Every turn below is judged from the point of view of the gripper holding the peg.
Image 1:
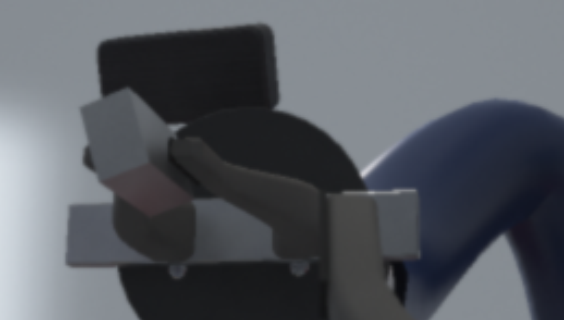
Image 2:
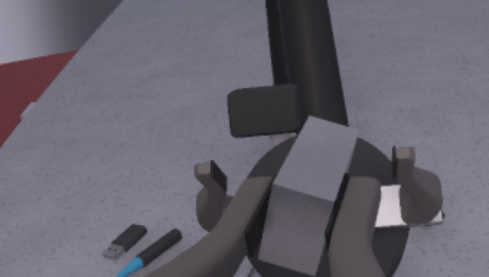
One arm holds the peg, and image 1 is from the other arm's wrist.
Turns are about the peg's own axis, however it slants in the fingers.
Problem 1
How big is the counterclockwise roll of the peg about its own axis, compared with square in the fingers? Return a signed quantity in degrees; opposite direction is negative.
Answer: -19
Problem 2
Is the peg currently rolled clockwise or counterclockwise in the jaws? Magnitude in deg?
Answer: 19 deg clockwise
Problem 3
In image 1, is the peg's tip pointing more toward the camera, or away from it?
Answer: toward
